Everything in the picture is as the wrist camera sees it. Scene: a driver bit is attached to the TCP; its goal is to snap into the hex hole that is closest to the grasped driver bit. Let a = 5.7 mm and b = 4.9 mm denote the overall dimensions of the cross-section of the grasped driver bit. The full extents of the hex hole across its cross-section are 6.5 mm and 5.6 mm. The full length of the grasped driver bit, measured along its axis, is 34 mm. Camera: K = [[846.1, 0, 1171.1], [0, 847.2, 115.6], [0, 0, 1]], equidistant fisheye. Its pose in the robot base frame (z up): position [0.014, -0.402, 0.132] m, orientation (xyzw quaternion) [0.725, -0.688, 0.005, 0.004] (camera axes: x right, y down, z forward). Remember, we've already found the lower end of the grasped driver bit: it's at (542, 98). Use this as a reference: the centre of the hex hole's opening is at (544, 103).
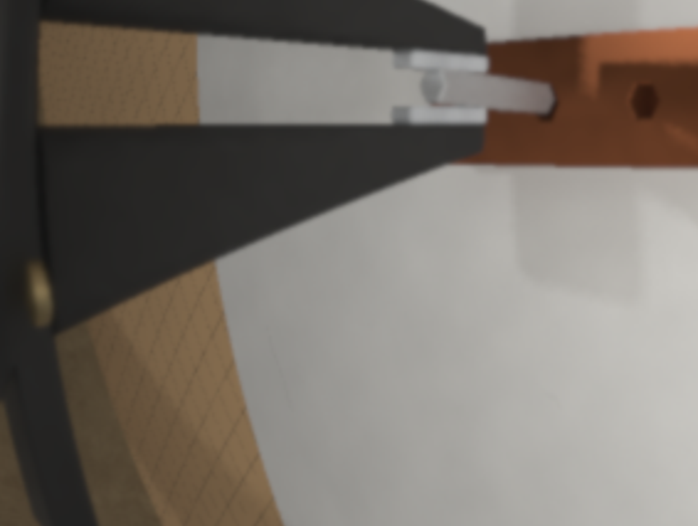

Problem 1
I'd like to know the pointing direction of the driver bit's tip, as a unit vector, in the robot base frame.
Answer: [-0.04, 0.19, -0.98]
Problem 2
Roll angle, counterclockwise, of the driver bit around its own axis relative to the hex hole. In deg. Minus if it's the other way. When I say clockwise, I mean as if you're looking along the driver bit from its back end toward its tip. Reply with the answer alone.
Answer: -1.4
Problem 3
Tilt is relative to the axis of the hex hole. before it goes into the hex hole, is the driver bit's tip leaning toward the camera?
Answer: no
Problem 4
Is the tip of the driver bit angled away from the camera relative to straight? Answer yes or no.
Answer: yes
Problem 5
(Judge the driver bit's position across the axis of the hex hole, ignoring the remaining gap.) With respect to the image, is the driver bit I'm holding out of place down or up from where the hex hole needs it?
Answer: up
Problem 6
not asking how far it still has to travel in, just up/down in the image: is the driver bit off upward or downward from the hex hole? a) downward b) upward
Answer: b
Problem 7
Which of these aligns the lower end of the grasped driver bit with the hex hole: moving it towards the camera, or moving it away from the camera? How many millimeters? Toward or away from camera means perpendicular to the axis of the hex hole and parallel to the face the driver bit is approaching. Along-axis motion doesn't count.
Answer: Towards, 0.1 mm
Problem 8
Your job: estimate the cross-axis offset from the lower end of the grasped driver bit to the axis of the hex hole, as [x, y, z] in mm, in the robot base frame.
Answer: [-0.9, -0.1, 0.0]
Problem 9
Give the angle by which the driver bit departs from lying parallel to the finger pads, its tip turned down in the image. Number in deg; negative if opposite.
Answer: 2.1
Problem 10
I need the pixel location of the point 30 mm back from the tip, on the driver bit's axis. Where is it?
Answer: (448, 87)
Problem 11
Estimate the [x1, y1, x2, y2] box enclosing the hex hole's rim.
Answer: [533, 87, 556, 119]
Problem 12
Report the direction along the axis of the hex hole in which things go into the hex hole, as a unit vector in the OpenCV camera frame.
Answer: [-0.01, 0.00, 1.00]
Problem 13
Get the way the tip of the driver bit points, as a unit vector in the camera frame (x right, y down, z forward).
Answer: [-0.20, 0.04, 0.98]
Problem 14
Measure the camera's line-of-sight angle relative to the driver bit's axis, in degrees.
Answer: 31.2 degrees
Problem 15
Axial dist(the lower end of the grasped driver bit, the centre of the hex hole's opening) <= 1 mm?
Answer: Yes
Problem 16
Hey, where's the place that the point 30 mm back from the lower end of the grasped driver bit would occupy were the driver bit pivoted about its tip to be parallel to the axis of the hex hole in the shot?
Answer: (423, 94)
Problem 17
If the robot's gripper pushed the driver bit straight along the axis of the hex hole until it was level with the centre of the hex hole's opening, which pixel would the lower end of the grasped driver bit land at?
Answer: (544, 98)
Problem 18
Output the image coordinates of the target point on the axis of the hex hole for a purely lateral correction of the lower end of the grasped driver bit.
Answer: (542, 103)
